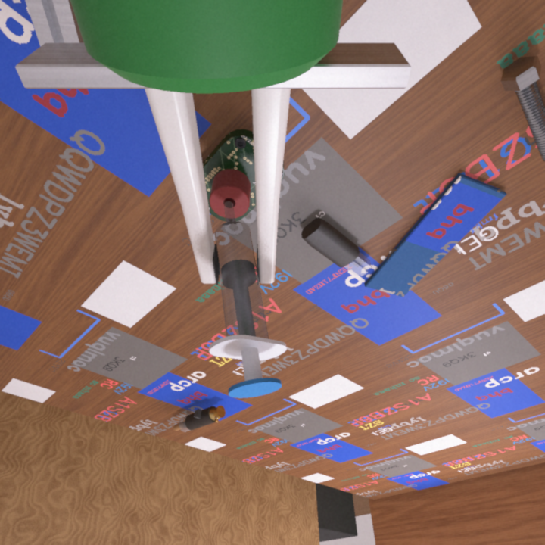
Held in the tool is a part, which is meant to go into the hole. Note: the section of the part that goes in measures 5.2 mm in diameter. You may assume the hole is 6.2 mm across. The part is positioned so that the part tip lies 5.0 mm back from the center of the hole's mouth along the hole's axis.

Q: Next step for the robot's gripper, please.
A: Swing the part's rear end 12° left and 11° to the near side, pivoting on its tip. Shift the part 3 mm to the far side. Then guide it straight in.
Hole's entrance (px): x=229, y=203
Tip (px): x=228, y=204
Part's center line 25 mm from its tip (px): x=234, y=246
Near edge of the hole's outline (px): x=230, y=197
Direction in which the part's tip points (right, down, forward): [-0.17, -0.85, 0.50]
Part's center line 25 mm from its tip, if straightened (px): x=223, y=239
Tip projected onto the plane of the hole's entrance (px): x=229, y=198
